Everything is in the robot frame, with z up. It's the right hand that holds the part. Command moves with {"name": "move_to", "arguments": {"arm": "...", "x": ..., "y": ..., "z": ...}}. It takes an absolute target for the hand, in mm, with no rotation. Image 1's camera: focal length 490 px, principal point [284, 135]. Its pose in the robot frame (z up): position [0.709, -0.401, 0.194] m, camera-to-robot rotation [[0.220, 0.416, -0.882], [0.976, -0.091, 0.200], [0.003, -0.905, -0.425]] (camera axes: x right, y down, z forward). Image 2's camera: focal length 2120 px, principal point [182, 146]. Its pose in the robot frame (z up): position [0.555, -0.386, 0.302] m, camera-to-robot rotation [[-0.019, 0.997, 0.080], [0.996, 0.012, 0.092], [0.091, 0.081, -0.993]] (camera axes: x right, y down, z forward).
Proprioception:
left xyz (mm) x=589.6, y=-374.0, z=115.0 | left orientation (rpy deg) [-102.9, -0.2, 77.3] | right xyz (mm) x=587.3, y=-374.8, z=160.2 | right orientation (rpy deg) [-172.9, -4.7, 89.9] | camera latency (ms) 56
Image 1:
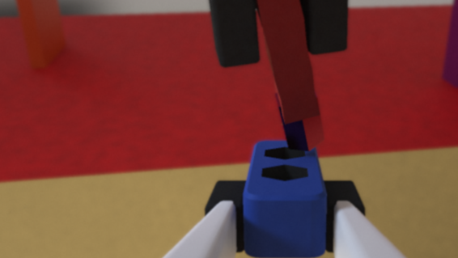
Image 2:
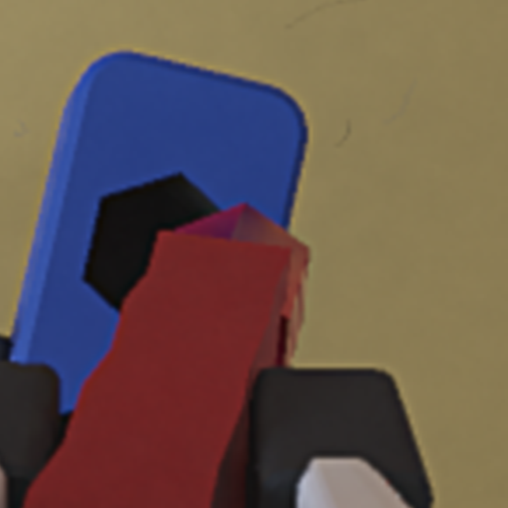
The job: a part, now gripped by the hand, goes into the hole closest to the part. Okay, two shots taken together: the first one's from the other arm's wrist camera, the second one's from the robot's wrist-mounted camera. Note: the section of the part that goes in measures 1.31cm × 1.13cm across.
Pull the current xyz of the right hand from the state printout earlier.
x=587.3, y=-374.8, z=160.2
